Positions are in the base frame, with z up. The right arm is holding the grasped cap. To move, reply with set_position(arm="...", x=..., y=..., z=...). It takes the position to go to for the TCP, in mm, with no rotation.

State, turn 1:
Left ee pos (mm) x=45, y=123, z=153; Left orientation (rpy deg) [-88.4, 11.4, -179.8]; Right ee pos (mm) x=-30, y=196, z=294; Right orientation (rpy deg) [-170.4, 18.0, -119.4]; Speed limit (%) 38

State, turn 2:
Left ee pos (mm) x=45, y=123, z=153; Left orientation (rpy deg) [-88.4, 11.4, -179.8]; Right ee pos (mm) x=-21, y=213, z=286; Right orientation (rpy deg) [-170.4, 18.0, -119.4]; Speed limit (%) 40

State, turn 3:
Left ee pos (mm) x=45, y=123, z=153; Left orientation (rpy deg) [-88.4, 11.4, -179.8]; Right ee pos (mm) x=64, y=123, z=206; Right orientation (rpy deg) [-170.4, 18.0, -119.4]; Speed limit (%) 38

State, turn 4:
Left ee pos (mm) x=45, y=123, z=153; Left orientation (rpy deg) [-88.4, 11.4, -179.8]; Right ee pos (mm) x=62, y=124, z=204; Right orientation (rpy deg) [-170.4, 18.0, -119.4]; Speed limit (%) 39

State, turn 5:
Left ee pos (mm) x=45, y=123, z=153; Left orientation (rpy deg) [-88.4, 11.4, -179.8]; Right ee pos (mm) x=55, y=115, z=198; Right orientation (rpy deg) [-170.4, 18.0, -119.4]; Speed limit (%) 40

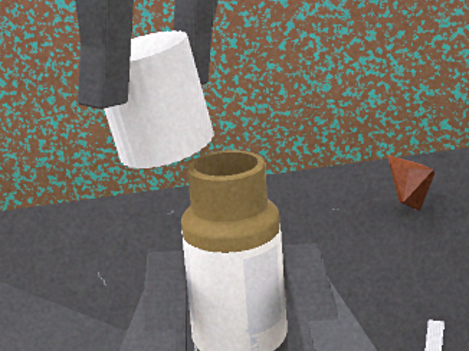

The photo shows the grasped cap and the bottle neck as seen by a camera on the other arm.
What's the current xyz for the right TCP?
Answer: x=55, y=115, z=198
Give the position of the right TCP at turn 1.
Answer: x=-30, y=196, z=294
